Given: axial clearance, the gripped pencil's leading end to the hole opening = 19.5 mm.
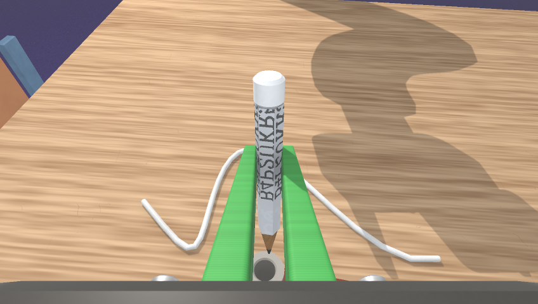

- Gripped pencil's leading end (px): (269, 253)
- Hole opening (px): (264, 269)
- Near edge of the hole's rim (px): (264, 280)
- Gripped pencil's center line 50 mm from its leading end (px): (269, 170)
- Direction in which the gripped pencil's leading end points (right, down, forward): [0.00, 0.79, 0.61]
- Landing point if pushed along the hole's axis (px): (267, 269)

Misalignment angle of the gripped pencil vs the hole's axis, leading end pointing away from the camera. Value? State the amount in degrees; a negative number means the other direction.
-10

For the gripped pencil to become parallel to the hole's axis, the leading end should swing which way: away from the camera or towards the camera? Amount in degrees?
Away, 10°

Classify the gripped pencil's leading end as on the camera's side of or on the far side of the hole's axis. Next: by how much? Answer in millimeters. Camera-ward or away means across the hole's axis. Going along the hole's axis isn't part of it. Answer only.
0 mm
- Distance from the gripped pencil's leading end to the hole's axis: 1 mm
